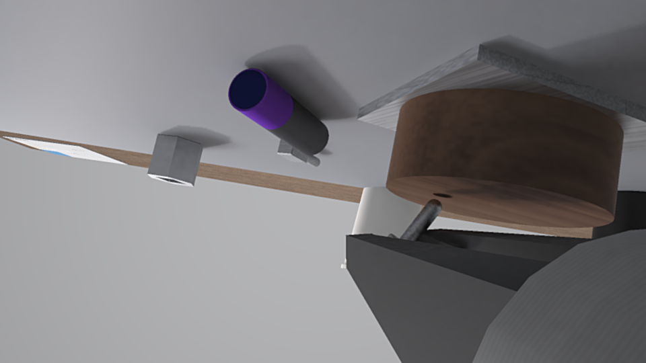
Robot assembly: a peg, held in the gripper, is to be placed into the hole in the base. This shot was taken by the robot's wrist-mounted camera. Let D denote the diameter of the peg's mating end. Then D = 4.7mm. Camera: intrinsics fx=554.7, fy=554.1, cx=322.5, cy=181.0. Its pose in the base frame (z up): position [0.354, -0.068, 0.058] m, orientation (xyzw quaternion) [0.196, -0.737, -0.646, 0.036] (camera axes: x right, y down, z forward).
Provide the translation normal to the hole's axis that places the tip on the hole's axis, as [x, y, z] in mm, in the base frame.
[-2.7, 2.9, 0.0]
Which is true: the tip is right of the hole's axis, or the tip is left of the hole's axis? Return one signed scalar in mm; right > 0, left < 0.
-0.9
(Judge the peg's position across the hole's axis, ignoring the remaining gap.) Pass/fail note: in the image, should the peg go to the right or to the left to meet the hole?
To the right
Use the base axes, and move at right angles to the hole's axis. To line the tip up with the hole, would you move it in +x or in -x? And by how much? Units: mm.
2.7 mm -x
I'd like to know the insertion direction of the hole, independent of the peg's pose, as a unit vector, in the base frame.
[0.00, 0.00, -1.00]
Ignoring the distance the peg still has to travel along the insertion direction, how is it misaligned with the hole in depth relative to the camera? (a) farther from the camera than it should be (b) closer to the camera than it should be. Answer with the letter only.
b
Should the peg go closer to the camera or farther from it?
Farther
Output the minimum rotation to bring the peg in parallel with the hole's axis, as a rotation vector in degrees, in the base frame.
[22, -19, 0]
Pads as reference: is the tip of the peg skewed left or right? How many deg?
35° right
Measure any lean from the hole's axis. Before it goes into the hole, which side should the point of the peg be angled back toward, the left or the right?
It should be angled back toward the left.
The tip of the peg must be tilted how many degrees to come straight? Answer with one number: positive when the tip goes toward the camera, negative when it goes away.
-10°
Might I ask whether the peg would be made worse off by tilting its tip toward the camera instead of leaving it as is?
Yes
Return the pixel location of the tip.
(438, 200)
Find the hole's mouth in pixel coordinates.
(442, 195)
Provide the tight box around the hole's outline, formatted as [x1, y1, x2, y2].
[432, 193, 453, 198]
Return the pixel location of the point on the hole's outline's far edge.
(442, 197)
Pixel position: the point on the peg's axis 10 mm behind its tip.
(418, 227)
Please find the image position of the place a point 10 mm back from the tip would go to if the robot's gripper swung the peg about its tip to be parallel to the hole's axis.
(433, 234)
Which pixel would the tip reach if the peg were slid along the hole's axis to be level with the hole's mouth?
(440, 192)
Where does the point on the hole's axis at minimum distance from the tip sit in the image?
(441, 203)
